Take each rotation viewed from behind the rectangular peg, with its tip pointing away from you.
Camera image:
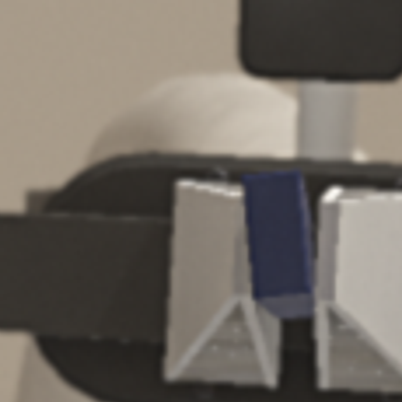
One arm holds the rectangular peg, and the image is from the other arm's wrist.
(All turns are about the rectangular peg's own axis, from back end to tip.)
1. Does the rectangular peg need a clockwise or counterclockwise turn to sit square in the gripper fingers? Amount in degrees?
counterclockwise, 9°
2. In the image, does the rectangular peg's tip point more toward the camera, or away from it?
toward
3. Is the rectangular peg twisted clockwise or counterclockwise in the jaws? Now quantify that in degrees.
clockwise, 9°
